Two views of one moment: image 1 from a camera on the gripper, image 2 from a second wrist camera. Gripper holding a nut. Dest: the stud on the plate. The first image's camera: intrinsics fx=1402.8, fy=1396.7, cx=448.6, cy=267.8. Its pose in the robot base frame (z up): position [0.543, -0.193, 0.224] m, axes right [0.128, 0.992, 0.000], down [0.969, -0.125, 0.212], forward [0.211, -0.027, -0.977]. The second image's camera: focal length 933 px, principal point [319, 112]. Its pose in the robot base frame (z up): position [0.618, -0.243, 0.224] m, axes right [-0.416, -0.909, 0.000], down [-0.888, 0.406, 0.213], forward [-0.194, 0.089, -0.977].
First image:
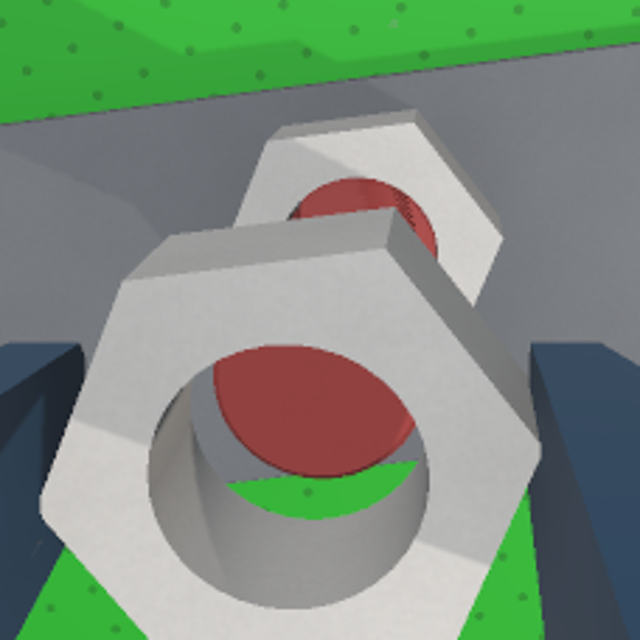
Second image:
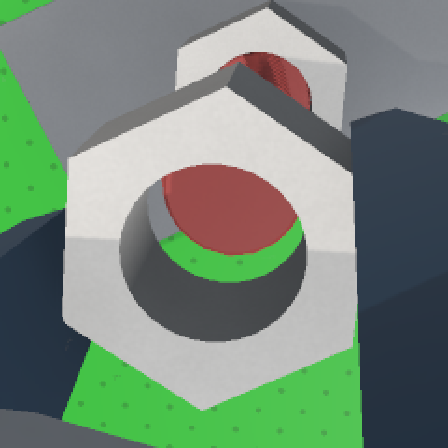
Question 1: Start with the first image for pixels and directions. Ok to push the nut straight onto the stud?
Yes. It's lined up and straight, so push it straight on.
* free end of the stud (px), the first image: [319, 380]
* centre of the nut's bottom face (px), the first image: [311, 406]
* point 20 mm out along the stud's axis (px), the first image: [300, 442]
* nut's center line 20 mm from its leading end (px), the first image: [288, 478]
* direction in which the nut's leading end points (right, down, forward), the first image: [0.00, -0.22, 0.98]
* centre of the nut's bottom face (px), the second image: [228, 206]
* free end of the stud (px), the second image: [233, 188]
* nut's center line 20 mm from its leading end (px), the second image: [213, 253]
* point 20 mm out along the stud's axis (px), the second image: [220, 230]
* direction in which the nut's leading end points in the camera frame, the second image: [0.00, -0.21, 0.98]
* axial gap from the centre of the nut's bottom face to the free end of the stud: 9.2 mm
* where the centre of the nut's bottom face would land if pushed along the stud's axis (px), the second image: [233, 188]
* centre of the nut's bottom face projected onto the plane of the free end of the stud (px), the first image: [319, 379]

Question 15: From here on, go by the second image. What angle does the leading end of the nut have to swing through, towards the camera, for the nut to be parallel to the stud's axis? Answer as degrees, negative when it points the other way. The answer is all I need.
0

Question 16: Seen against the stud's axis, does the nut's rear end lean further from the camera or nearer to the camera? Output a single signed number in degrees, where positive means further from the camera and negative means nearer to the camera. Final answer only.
0
